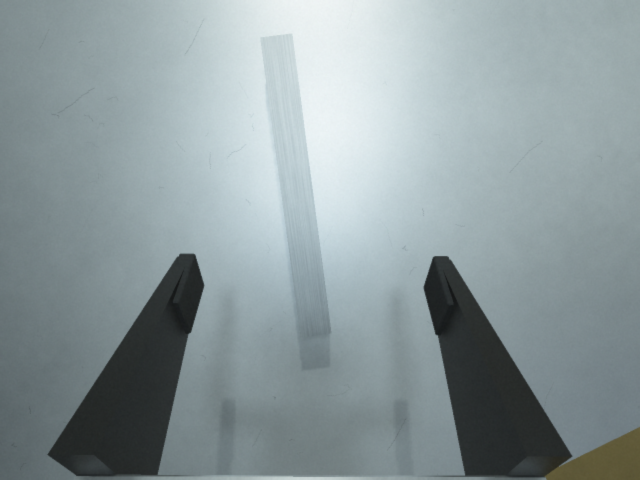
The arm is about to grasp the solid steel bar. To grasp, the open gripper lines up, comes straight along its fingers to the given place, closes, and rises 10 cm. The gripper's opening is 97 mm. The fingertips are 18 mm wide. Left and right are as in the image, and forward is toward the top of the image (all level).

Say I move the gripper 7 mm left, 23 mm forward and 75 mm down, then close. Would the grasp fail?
No.

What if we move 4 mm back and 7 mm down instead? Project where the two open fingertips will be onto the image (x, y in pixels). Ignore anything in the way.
(205, 276) and (422, 278)
